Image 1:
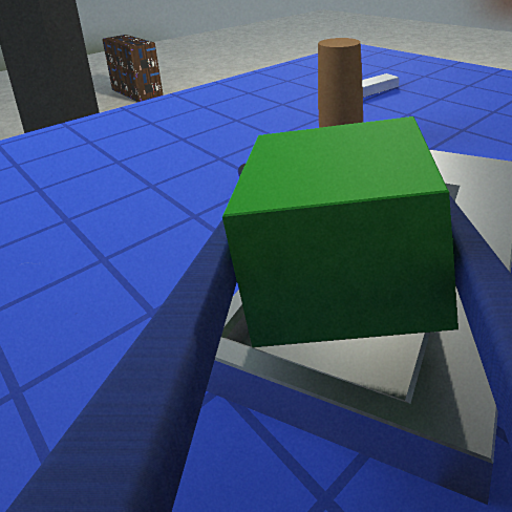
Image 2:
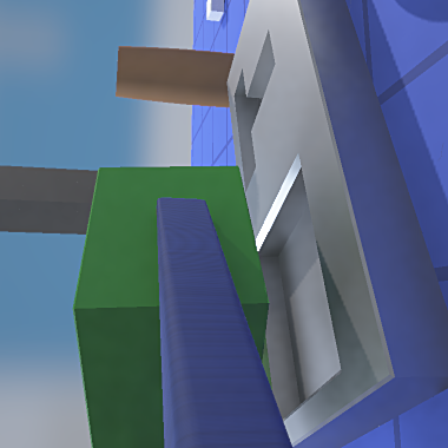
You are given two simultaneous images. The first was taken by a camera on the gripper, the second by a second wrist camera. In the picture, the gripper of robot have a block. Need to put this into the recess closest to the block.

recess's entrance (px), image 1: (343, 296)
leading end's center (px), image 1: (351, 274)
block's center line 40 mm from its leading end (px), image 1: (335, 168)
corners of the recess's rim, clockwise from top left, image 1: (303, 232), (443, 264), (405, 395), (225, 333)
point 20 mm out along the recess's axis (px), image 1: (342, 250)
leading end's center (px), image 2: (245, 301)
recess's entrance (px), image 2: (283, 297)
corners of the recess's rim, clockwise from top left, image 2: (297, 161), (336, 366), (270, 425), (251, 255)
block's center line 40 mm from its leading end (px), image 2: (109, 305)
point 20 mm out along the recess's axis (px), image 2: (220, 296)
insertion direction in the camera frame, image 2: [0.98, 0.06, 0.17]
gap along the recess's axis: 14 mm
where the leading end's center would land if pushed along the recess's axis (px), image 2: (289, 302)
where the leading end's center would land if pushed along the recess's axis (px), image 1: (351, 306)
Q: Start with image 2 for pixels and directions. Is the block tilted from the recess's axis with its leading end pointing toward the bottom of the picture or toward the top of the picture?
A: up
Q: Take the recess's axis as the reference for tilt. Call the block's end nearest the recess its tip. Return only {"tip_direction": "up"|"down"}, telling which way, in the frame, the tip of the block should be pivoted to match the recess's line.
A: {"tip_direction": "down"}
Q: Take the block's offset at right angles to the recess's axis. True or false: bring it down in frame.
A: False
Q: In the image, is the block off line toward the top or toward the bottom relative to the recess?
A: Toward the bottom
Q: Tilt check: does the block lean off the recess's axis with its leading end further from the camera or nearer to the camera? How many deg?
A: nearer, 6°
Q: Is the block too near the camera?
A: Yes
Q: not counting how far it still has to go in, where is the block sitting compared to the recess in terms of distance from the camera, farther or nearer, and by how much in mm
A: nearer, 6 mm
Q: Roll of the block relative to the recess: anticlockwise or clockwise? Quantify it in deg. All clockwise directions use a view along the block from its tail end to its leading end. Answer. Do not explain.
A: anticlockwise, 22°
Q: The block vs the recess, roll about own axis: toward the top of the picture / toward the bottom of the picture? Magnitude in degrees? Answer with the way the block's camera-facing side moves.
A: up, 22°
